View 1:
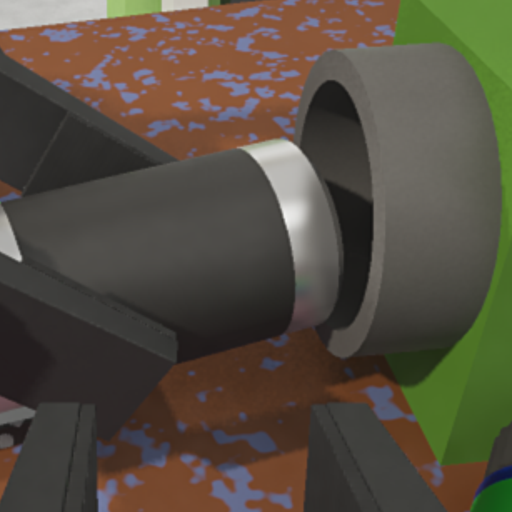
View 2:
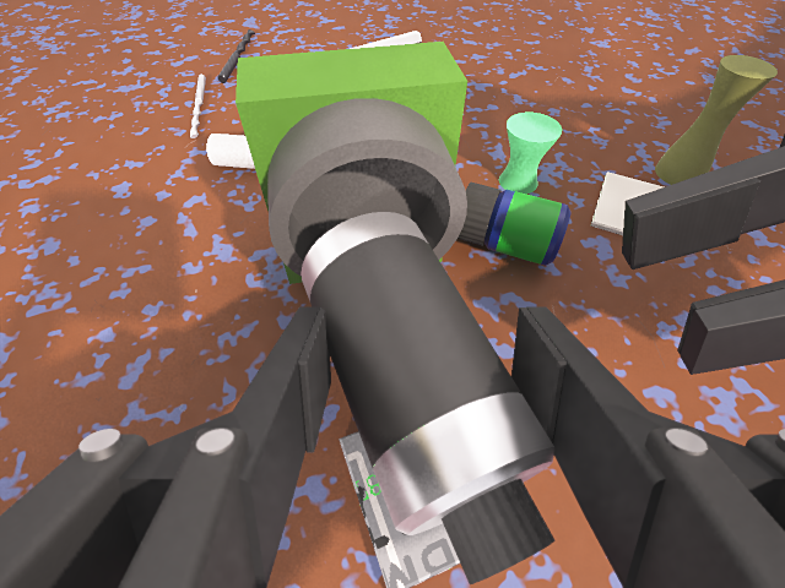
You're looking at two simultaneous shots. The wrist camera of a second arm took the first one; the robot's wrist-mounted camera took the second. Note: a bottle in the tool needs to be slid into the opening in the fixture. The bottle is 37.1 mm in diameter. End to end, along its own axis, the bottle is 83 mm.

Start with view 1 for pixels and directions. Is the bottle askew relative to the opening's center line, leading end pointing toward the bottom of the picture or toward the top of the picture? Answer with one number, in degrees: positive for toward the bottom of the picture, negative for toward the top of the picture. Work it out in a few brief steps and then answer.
Leading end at [302, 231]
30 mm back along its center line: [158, 268]
If it were straight, that would be at [151, 244]
The difference has a component of 23.9 px toward the bottom of the picture
At about 5.25 px/mm, that's 23.9 / 5.25 = 4.6 mm
Its tail end leans asin(4.6 / 30) = 9° that way, so its leading end points toward the top of the picture
=> -9
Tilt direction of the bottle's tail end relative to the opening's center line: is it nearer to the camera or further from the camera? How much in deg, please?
9° nearer
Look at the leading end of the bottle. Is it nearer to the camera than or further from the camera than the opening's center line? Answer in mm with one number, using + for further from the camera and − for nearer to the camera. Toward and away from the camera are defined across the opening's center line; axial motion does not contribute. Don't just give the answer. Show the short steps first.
View 1: leading end at [302, 231], opening at [330, 208]
View 2: leading end at [361, 256], opening at [371, 228]
Let g be the gap along the axis, d the offset away from view 1's camera, and s the offset downward in view 1
s ≈ 3.9 mm
In view 1 it looks 5.6 mm out along the axis: 0.95 g + 0.3 d = 5.6
In view 2 it looks -4.8 mm across the axis (right is positive): -0.9 d + 0.43 s = -4.8
Solving: g = 3.6 mm, d = 7.2 mm
=> 7.2
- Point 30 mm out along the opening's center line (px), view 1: [172, 221]
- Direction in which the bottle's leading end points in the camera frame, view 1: [0.94, -0.26, 0.19]
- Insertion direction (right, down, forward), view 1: [0.99, -0.09, 0.08]
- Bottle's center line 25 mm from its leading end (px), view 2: [394, 324]
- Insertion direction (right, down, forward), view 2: [-0.19, -0.78, 0.60]
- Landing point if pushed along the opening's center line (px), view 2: [359, 247]
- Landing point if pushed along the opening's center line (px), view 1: [320, 230]
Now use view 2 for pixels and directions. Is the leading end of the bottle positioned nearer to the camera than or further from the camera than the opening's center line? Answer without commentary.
Further
